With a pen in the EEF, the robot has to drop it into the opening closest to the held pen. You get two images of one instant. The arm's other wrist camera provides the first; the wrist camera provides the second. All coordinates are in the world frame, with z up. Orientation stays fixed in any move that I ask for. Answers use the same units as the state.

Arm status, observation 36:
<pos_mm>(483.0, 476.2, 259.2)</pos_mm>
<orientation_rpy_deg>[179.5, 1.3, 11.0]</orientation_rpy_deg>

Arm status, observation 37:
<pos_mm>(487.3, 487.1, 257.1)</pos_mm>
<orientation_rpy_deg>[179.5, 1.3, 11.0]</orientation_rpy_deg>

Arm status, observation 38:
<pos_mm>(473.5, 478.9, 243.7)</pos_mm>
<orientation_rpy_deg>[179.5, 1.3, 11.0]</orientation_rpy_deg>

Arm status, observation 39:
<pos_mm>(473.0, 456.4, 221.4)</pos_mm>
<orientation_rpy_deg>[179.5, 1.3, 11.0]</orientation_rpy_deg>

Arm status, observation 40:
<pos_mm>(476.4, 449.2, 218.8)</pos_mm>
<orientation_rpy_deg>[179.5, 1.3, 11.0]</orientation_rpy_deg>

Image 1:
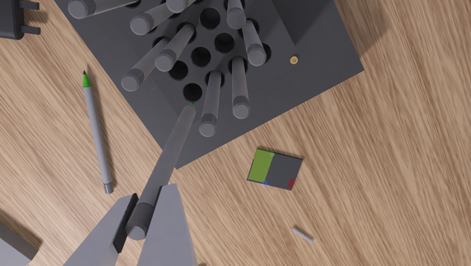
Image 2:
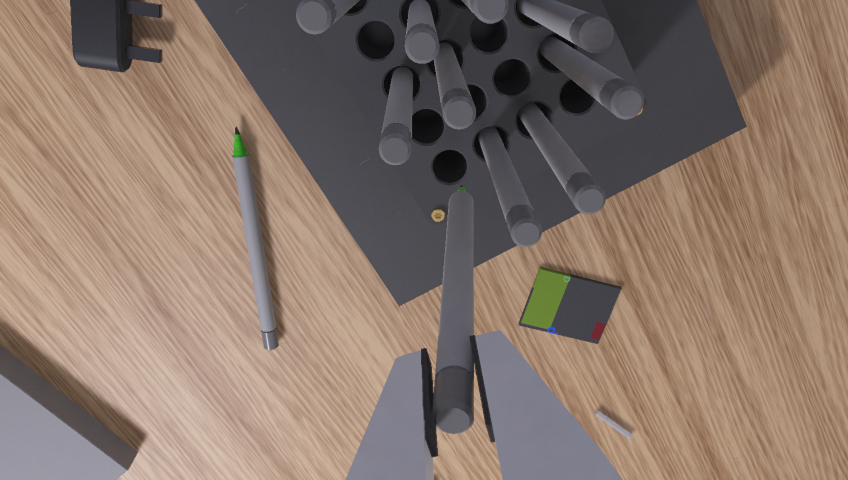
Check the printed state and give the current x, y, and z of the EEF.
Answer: (476.4, 449.2, 218.8)

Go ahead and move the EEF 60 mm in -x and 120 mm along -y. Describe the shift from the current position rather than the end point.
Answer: (-60.0, -120.0, 0.0)
